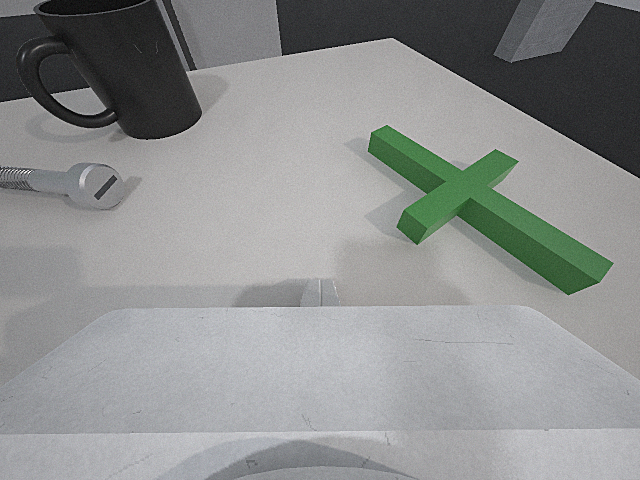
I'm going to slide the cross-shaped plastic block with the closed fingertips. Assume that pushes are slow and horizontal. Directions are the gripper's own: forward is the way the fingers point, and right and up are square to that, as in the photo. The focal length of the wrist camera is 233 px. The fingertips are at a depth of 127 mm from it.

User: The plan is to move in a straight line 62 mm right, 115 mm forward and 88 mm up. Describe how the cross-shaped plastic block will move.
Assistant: It slides, and turns clockwise by about 15° (seen from above).
